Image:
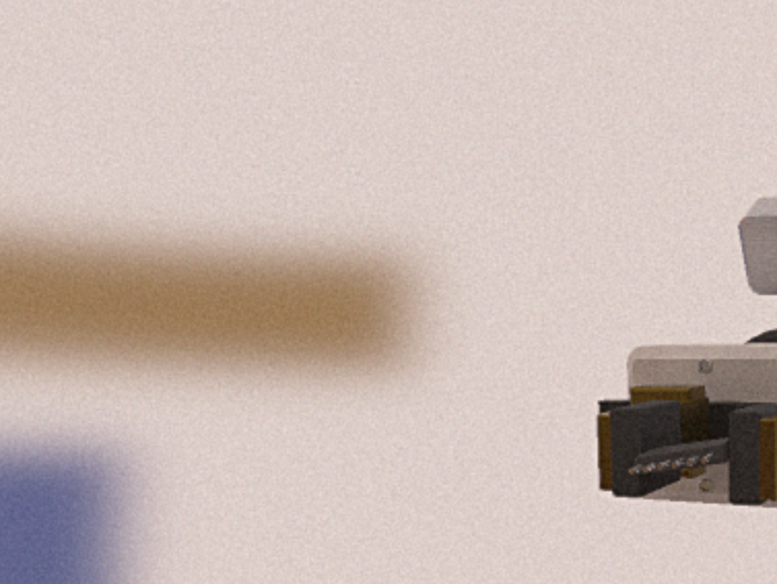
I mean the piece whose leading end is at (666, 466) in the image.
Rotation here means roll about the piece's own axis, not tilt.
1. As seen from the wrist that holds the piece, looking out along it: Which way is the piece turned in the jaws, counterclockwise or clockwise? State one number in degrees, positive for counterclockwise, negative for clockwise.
-10
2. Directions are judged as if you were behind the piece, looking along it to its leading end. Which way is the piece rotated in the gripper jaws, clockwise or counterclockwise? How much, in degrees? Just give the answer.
10 degrees clockwise
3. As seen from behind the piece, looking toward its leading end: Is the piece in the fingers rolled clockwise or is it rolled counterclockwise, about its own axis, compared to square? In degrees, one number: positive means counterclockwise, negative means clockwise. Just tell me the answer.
-10
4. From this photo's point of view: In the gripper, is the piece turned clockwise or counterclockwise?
counterclockwise
